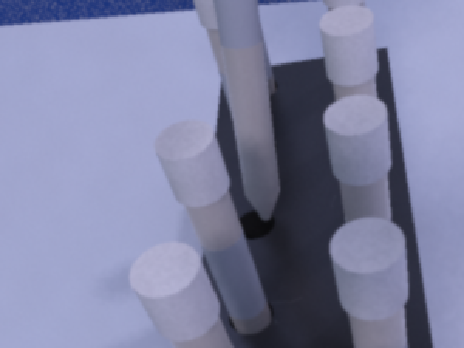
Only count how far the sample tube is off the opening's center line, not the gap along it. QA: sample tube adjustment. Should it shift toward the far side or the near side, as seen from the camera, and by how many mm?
Near side, 1.0 mm
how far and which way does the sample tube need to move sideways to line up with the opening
3.5 mm left
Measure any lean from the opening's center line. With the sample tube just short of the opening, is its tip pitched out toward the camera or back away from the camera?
Out toward the camera
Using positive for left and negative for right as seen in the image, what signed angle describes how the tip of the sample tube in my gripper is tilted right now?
7°
